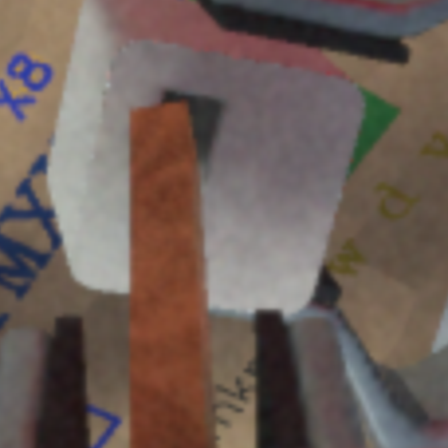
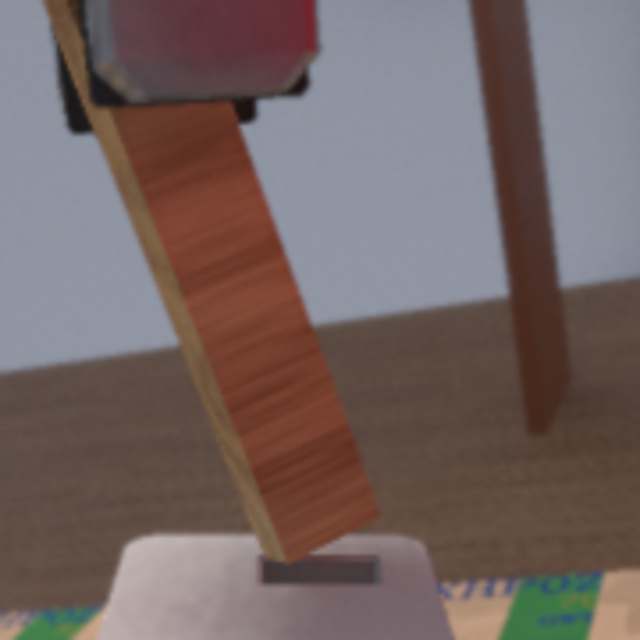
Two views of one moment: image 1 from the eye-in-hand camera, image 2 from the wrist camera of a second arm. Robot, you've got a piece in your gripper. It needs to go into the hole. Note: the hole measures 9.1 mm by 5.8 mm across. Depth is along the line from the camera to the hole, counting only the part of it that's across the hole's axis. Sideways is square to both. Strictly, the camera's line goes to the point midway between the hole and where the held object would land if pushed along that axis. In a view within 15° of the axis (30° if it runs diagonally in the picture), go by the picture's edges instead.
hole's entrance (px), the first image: [183, 142]
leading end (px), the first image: [165, 142]
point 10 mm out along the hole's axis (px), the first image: [203, 177]
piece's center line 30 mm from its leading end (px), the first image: [173, 382]
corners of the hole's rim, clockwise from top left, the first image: [164, 91], [223, 102], [201, 192], [143, 182]
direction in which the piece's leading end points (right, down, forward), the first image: [-0.03, -0.66, 0.75]
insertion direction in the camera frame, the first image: [-0.17, -0.36, 0.92]
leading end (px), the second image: [322, 536]
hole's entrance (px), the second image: [319, 569]
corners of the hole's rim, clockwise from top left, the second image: [262, 556], [374, 556], [379, 582], [262, 582]
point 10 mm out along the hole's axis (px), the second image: [321, 446]
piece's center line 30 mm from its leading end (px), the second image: [179, 163]
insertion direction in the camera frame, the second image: [0.00, 0.91, 0.41]
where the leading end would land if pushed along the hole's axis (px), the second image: [321, 559]
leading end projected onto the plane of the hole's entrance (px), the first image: [161, 136]

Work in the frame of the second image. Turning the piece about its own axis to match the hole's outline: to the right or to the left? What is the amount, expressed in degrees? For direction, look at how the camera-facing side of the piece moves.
left, 24°

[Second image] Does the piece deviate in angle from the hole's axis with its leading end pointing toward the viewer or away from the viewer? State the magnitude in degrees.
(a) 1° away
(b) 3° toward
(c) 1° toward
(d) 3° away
b

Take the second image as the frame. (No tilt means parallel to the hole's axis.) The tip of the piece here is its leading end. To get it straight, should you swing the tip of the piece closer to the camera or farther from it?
farther

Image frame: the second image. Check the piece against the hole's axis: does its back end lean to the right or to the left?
left

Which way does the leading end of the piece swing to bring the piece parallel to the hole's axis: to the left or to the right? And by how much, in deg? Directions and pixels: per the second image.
left, 21°

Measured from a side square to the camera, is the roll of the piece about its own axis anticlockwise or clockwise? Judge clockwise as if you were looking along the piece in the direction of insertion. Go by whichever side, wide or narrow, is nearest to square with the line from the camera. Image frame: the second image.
anticlockwise

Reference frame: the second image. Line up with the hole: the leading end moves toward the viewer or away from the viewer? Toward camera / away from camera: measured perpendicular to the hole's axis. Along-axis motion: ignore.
toward

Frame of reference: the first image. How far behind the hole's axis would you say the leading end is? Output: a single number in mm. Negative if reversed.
-2

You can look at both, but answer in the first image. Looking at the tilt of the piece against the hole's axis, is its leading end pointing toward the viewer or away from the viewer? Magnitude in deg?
toward, 14°

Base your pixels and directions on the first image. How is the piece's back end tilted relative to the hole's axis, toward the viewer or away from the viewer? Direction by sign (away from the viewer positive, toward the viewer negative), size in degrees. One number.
+14
